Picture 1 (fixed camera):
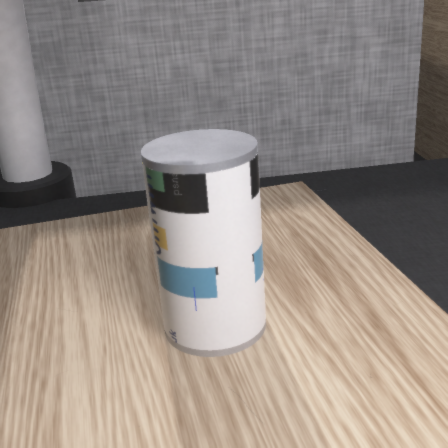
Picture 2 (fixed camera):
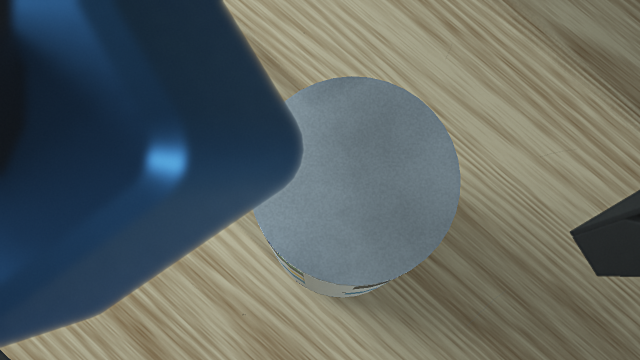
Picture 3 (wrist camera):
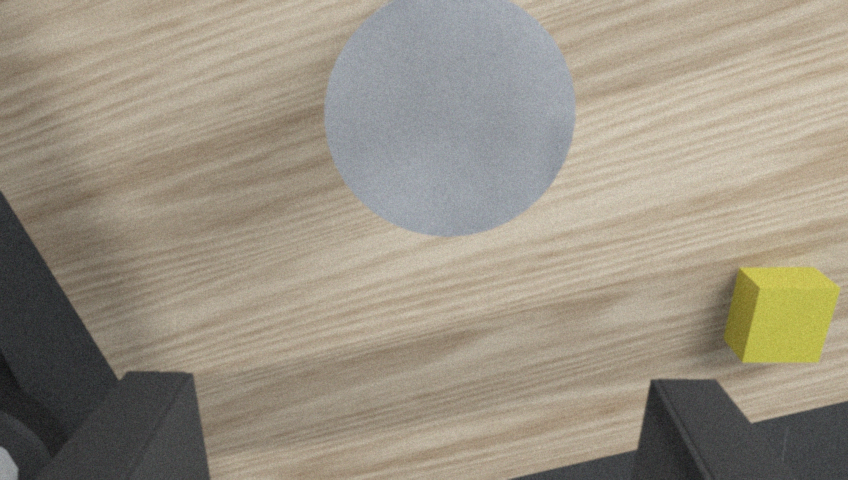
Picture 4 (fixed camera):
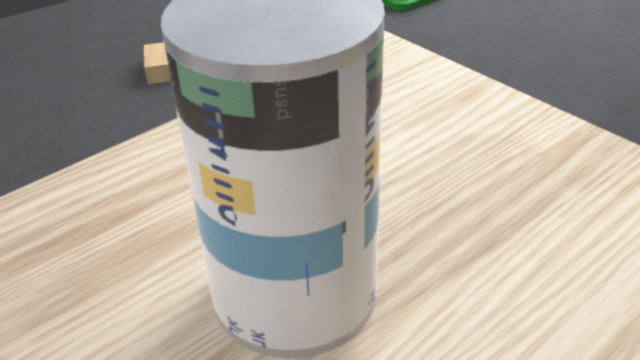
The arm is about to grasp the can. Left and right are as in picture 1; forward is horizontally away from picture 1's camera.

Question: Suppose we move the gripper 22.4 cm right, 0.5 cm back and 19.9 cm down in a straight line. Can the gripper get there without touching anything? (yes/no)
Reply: yes
